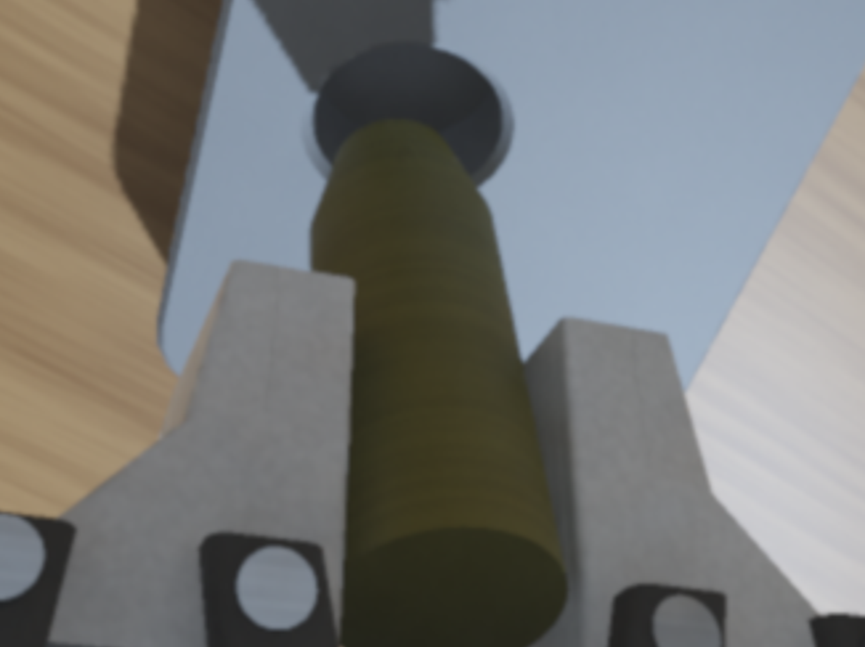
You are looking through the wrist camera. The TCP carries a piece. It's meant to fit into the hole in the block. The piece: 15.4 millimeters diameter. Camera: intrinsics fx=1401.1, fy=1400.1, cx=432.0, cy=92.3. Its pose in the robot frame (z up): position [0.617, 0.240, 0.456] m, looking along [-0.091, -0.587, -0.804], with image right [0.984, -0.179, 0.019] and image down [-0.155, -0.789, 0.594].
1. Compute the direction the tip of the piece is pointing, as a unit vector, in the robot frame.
[-0.08, 0.01, -1.00]
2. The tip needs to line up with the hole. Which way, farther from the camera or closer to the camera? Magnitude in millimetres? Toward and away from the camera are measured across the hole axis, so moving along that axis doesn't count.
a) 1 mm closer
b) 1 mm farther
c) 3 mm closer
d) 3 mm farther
a
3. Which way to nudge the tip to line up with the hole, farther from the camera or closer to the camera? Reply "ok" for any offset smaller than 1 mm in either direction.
Closer
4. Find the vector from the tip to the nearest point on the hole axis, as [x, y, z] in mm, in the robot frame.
[1.5, 1.0, 0.0]
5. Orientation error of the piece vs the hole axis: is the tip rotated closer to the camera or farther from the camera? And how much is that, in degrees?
1° farther
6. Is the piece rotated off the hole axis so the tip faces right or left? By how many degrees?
5° left
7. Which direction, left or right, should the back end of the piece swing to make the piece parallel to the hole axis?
Left
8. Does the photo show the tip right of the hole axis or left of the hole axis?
Left
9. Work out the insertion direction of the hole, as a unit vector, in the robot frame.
[0.00, 0.00, -1.00]
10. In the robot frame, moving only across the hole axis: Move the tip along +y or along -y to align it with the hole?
+y
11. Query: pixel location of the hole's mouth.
(407, 129)
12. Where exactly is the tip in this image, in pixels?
(393, 166)
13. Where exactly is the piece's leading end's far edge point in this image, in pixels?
(393, 211)
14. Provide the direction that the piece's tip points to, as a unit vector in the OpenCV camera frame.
[-0.10, -0.58, 0.81]
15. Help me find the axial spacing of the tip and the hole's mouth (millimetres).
4
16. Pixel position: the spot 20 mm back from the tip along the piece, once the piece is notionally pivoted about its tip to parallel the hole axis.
(392, 332)
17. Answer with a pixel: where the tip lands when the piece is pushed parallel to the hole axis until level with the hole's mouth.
(393, 140)
